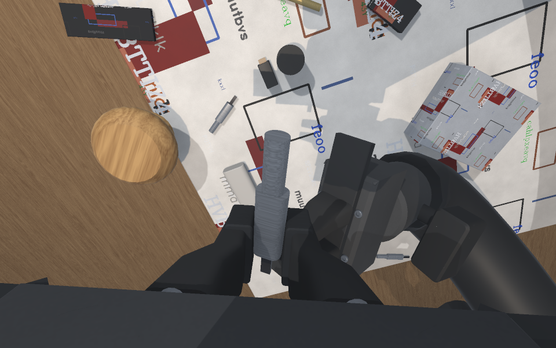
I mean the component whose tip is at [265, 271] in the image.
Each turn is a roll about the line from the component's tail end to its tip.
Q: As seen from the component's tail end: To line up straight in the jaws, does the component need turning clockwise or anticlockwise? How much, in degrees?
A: anticlockwise, 16°
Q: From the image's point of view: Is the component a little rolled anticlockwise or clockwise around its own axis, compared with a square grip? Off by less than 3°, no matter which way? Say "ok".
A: clockwise
